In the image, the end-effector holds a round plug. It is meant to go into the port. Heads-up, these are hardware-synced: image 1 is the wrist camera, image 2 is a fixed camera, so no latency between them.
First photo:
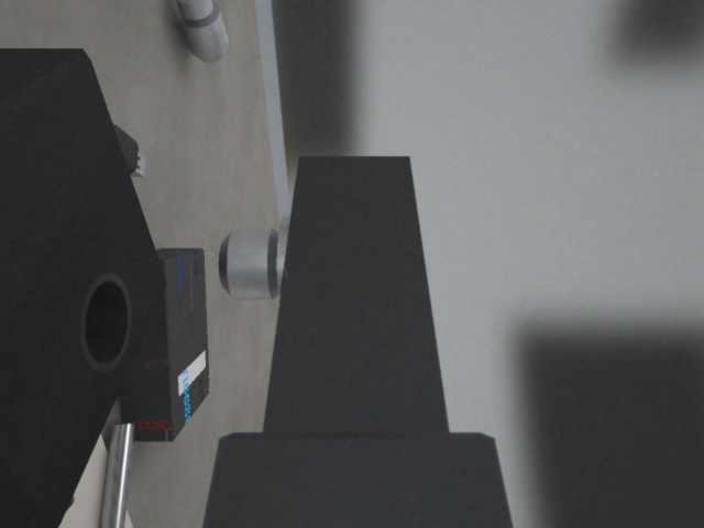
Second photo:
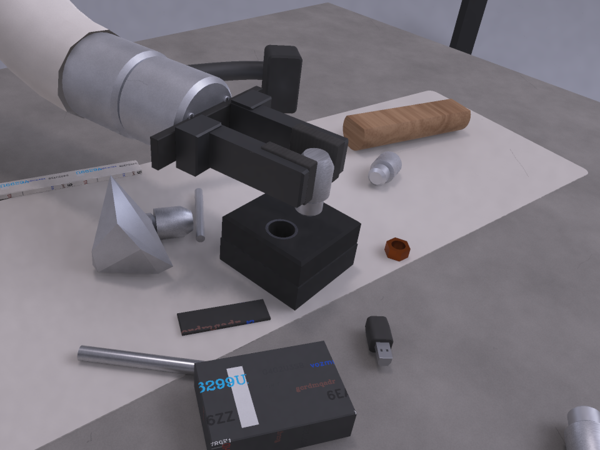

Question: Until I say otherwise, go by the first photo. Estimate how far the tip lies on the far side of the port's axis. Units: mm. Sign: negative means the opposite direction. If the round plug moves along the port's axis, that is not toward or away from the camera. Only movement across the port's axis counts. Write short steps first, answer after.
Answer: The first photo: tip at (225, 264), port at (108, 322)
The second photo: tip at (307, 210), port at (281, 229)
Let g be the gap along the axis, d the offset away from the first photo's camera, and s the offset downward in the first photo
s ≈ -13.1 mm
In the first photo it looks 24.1 mm out along the axis: 0.89 g + 0.46 d + 0.03 s = 24.1
In the second photo it looks 12.9 mm out along the axis: 0.79 g - 0.6 d - 0.1 s = 12.9
Solving: g = 22.3 mm, d = 10.1 mm
Answer: 10.1
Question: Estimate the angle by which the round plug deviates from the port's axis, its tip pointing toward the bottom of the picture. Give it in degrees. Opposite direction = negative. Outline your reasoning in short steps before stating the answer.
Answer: Tip at (225, 264)
10 mm back along its center line: (267, 264)
If it were straight, that would be at (267, 264)
The difference has a component of 0.0 px toward the top of the picture
At about 4.19 px/mm, that's 0.0 / 4.19 = 0.0 mm
Its back end leans asin(0.0 / 10) = 0° that way
Answer: 0
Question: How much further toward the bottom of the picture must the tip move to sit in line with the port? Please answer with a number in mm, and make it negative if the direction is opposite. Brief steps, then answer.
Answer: Tip at (225, 264), port at (108, 322)
Gap along the axis ≈ 22.3 mm
Pushed straight in, it lands at (132, 264)
Its miss has a component of 58.0 px toward the top of the picture
Scale that way ≈ 4.42 px/mm
Offset = 58.0 / 4.42 = 13.1 mm
Answer: 13.1
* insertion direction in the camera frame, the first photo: [-1.00, 0.00, 0.00]
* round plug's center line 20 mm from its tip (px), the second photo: (312, 183)
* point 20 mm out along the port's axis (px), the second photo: (284, 203)
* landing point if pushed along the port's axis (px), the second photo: (303, 239)
